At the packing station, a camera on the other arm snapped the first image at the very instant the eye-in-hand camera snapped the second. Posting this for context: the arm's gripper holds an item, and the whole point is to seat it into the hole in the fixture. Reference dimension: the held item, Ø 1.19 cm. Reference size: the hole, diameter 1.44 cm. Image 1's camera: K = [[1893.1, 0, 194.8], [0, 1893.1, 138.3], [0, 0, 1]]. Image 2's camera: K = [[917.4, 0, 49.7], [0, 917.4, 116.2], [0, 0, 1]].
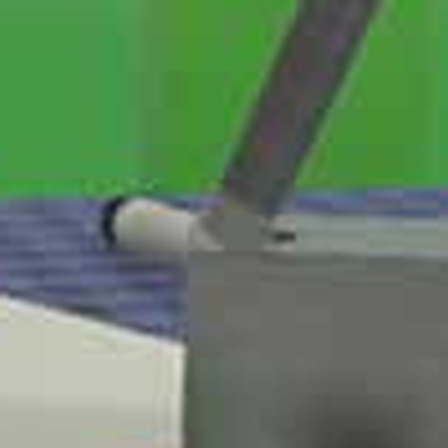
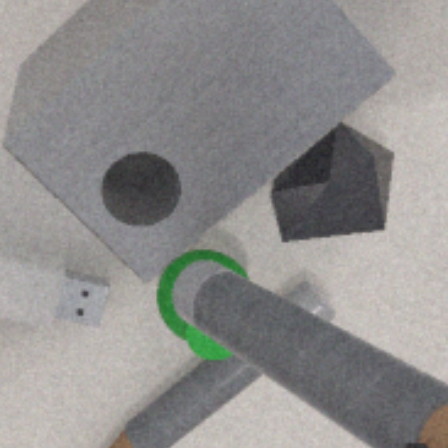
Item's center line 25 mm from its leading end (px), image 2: [276, 337]
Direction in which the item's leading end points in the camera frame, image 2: [-0.33, -0.11, 0.94]
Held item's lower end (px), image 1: [229, 240]
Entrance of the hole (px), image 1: [258, 235]
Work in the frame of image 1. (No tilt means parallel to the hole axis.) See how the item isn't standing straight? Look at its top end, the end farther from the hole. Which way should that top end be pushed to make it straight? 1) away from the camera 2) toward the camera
1
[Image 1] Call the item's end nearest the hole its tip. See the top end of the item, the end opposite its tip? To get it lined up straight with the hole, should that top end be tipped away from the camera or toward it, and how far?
Away from the camera, 7 degrees.
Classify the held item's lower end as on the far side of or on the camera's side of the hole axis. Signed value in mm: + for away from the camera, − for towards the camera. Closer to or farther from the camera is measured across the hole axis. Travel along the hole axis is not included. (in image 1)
-21
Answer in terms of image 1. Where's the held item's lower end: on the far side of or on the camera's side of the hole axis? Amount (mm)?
21 mm to the camera's side
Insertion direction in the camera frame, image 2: [0.02, -0.30, 0.95]
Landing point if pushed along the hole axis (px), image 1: [229, 258]
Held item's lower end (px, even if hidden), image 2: [199, 290]
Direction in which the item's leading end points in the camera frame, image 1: [-0.40, 0.88, 0.25]
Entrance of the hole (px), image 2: [141, 189]
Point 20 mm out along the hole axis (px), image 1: [261, 124]
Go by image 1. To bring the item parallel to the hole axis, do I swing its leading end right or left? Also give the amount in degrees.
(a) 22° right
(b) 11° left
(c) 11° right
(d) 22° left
a
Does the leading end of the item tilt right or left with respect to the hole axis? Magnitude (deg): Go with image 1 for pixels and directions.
22° left
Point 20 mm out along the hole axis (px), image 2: [150, 237]
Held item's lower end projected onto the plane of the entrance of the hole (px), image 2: [197, 282]
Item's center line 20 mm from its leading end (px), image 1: [278, 134]
